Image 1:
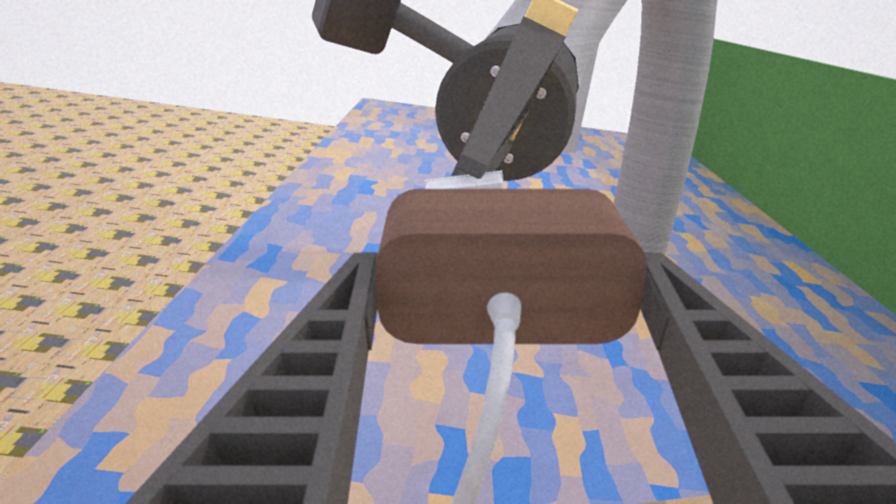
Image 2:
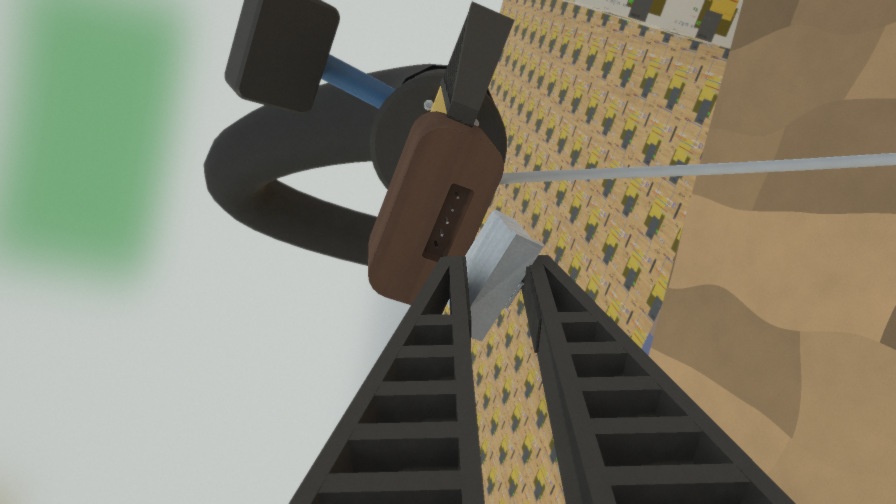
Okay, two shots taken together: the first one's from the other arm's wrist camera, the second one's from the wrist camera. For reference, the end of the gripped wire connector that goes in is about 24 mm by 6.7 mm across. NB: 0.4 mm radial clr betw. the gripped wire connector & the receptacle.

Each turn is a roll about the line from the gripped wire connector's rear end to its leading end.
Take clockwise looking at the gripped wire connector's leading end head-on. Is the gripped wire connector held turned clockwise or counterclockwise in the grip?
counterclockwise
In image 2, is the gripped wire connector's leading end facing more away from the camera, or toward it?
away
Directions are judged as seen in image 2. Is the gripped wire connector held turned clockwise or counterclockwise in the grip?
clockwise
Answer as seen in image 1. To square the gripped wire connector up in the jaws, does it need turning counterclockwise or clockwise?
clockwise
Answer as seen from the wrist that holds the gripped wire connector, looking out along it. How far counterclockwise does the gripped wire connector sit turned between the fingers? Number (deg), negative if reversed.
-31
